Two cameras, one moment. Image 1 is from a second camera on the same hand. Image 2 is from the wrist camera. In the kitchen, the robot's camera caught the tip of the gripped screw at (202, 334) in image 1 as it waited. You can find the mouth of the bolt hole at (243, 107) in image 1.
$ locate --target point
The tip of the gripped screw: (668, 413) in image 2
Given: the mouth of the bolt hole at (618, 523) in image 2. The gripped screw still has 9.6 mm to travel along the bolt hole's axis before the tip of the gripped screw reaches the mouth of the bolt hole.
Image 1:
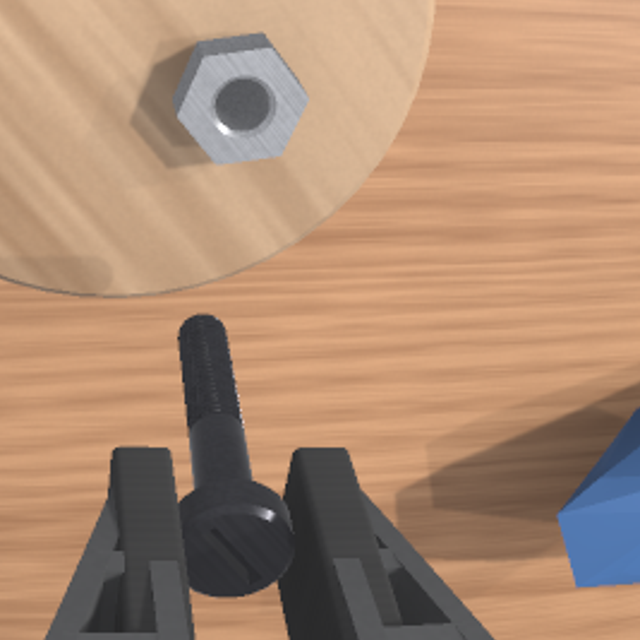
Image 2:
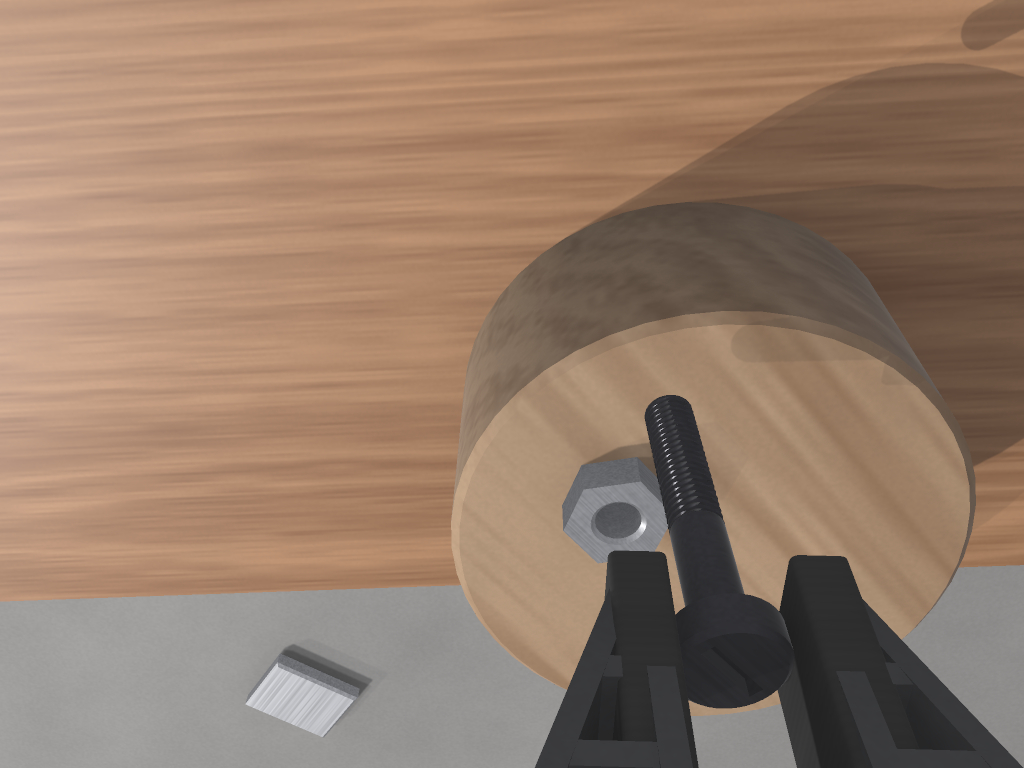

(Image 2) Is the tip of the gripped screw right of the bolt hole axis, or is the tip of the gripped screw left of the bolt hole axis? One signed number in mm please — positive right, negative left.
+8.5
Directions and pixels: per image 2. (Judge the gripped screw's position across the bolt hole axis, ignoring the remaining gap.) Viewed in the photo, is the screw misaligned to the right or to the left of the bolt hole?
Right
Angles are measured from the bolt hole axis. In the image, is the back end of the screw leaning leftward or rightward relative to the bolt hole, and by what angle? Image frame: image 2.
Rightward, 2°
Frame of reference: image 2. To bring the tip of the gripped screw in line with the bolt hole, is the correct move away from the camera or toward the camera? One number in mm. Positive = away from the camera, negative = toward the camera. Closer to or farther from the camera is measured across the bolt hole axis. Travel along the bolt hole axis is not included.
+23.9
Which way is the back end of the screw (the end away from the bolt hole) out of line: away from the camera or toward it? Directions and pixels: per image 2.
Away from the camera
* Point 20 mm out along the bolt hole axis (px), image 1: (273, 180)
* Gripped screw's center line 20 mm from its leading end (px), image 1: (216, 432)
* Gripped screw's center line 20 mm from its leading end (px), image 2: (696, 526)
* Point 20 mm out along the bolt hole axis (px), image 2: (630, 626)
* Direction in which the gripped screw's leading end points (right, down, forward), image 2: [-0.02, -0.57, 0.82]
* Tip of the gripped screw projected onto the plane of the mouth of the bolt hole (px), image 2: (659, 372)
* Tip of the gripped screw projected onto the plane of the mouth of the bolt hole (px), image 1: (193, 292)
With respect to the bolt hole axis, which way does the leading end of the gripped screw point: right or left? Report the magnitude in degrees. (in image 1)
1° right
